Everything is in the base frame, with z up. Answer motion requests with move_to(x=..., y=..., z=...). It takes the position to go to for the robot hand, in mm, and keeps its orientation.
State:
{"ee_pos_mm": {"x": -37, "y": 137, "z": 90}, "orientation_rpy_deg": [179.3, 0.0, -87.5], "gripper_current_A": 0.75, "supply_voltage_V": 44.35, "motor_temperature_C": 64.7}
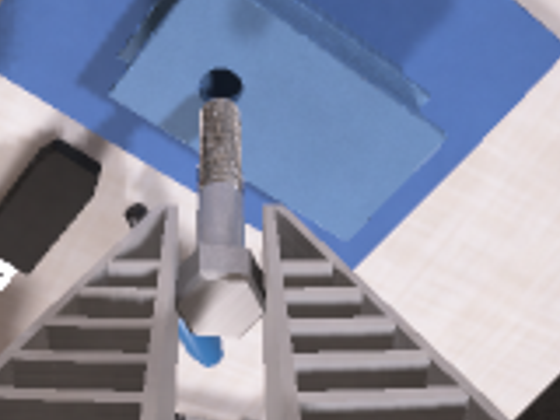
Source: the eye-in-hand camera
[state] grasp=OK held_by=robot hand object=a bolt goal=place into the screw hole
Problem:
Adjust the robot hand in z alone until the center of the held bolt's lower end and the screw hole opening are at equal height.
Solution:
move_to(x=-37, y=137, z=79)
